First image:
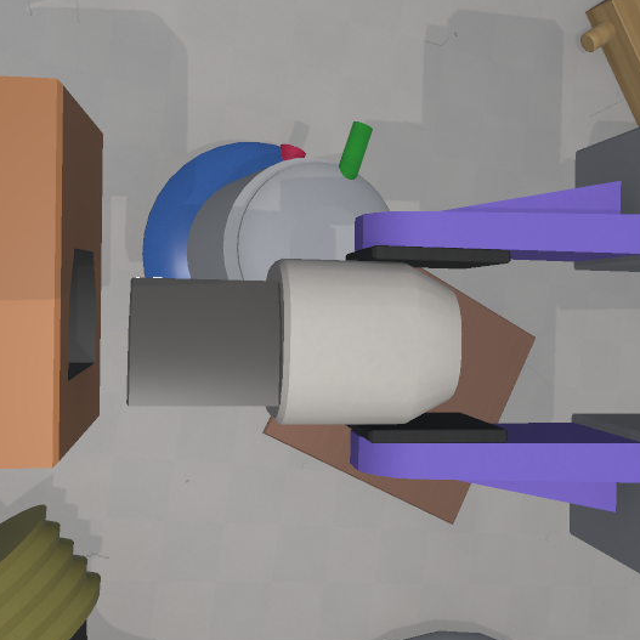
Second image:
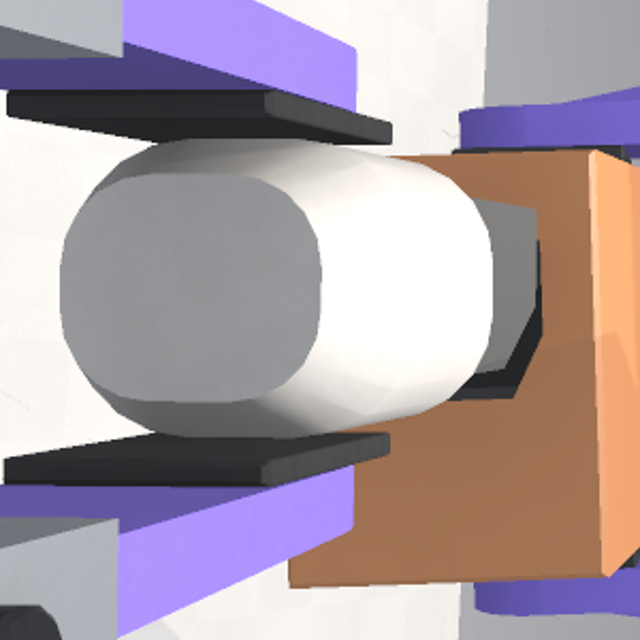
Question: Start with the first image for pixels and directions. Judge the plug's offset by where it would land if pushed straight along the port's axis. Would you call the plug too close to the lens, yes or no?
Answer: Yes
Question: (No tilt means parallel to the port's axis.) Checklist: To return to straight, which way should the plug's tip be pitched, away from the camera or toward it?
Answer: The tip should be pitched 3° away from the camera.
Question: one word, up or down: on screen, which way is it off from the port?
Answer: down
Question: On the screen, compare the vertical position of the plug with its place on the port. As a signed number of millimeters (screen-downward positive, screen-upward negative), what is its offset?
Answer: +3.1 mm
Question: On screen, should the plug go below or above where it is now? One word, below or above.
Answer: above
